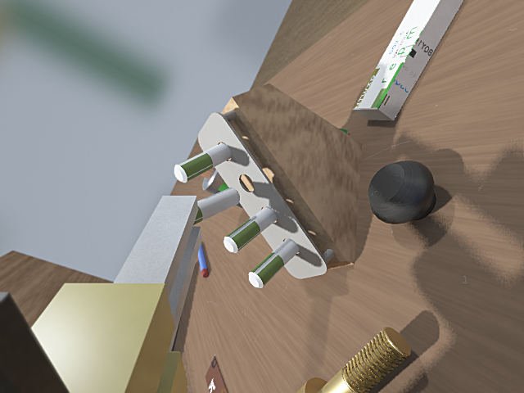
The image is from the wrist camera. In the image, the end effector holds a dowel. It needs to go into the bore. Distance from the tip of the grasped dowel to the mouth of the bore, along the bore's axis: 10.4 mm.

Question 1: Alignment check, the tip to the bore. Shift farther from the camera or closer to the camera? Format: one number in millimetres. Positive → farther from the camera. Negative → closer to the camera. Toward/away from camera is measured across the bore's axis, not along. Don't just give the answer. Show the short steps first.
Tip at (235, 195), bore at (246, 183)
Gap along the axis ≈ 10.4 mm
Pushed straight in, it lands at (249, 186)
Its miss has a component of 0.4 px closer to the camera
Scale that way ≈ 1.05 px/mm
Offset = 0.4 / 1.05 = 0.4 mm
Final answer: 0.4

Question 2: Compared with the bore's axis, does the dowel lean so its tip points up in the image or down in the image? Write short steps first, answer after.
Tip at (235, 195)
20 mm back along its center line: (205, 208)
If it were straight, that would be at (207, 213)
The difference has a component of 5.3 px up in the image
At about 2.01 px/mm, that's 5.3 / 2.01 = 2.6 mm
Its tail end leans asin(2.6 / 20) = 7° that way, so its tip points down in the image
Final answer: Down

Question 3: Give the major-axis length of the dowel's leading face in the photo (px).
12

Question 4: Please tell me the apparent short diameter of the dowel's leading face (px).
7

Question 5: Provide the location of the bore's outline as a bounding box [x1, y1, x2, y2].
[239, 174, 254, 192]

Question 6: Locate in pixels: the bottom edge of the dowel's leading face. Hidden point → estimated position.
(238, 200)

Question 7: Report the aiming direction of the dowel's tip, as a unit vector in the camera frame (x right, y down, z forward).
[0.71, -0.35, 0.61]

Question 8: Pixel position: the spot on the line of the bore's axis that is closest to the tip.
(233, 191)

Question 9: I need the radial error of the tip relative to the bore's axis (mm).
2.2
